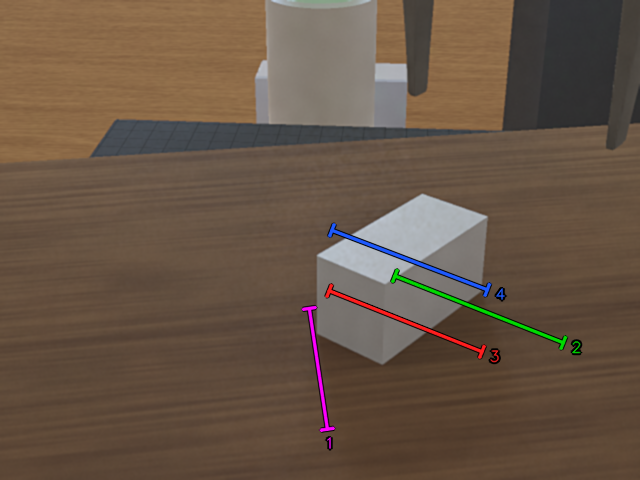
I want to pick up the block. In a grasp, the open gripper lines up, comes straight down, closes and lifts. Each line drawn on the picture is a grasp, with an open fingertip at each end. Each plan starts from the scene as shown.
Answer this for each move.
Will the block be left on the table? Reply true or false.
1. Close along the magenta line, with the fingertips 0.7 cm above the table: true
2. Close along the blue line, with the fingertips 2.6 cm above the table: false
